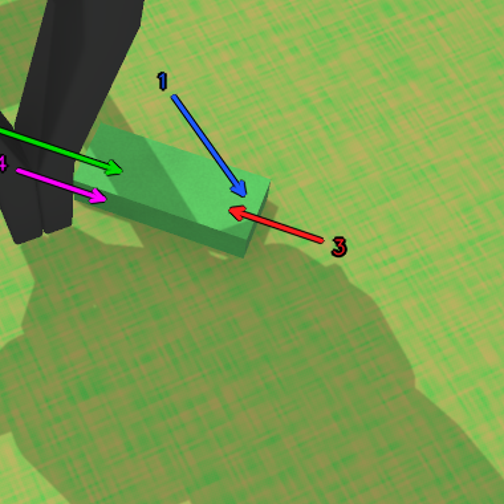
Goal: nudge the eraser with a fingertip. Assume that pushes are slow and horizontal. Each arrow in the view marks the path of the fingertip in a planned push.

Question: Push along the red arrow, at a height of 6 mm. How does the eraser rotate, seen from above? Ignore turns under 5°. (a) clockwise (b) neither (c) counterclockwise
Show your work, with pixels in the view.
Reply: The push goes from [321, 240] to [231, 210].
In the view, it goes mostly left.
The center of mass is at [171, 189].
The push's line passes through the center of mass.
Pushing left, through the center of mass, slides it with almost no turn.
Answer: b
